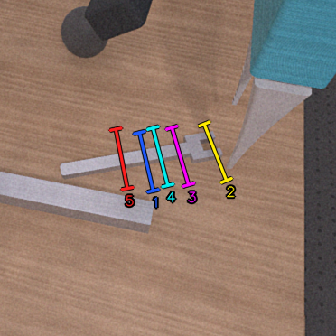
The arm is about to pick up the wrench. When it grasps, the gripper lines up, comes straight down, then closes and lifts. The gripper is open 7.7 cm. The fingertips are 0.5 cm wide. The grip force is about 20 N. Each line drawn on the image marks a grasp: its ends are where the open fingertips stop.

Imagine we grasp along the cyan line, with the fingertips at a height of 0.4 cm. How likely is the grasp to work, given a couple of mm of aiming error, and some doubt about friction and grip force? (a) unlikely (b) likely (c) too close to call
b
